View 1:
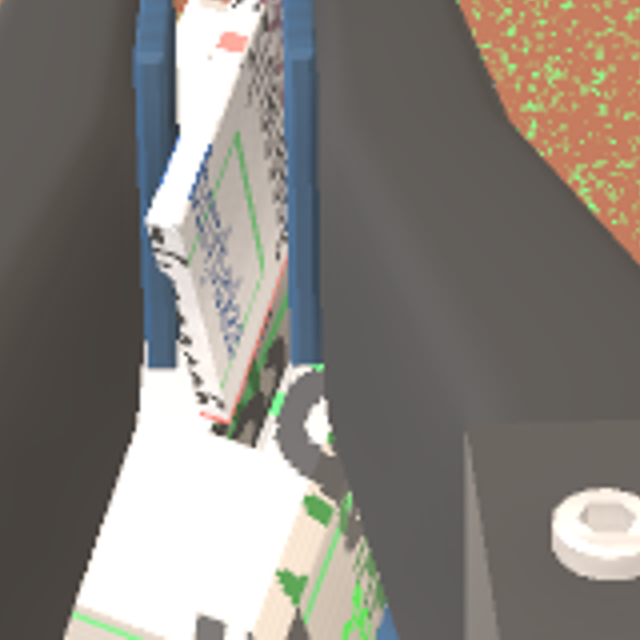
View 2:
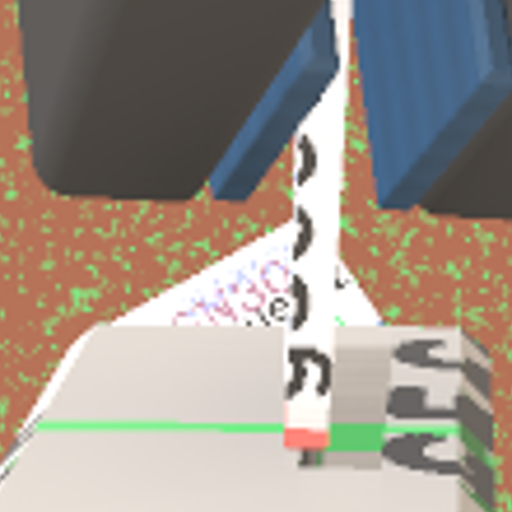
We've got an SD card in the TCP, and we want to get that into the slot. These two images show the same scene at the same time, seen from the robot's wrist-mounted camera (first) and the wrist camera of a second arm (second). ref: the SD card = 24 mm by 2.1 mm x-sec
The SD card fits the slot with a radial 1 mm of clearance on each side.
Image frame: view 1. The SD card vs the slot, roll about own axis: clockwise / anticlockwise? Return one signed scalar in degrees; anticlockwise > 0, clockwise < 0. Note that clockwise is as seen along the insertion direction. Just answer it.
+3.3
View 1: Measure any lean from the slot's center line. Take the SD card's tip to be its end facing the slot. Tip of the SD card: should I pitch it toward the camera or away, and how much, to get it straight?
Toward, 1.7°
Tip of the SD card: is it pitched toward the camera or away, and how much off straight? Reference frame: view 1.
Away, 1.7°
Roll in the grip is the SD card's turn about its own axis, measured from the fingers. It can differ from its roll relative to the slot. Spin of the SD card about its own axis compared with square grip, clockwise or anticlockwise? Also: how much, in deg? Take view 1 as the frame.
clockwise, 19.8 degrees
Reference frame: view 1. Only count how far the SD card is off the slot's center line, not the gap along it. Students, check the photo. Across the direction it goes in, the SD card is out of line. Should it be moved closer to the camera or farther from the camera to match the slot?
Closer
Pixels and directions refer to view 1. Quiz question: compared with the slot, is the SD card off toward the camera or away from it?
Away from it
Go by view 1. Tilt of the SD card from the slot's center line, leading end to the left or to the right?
left
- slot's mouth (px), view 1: (304, 273)
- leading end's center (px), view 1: (271, 263)
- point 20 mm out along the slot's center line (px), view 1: (269, 144)
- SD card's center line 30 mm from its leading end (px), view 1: (233, 63)
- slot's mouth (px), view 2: (349, 402)
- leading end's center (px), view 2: (305, 390)
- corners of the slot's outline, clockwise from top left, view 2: (323, 345), (393, 346), (380, 469), (297, 468)
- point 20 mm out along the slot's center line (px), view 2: (350, 21)
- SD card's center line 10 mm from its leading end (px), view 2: (314, 203)
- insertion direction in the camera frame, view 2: [0.00, 0.95, 0.31]
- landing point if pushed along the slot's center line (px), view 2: (305, 403)
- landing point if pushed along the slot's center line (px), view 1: (272, 268)
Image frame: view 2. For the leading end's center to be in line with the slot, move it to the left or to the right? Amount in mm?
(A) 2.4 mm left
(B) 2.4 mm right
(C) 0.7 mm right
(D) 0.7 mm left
B
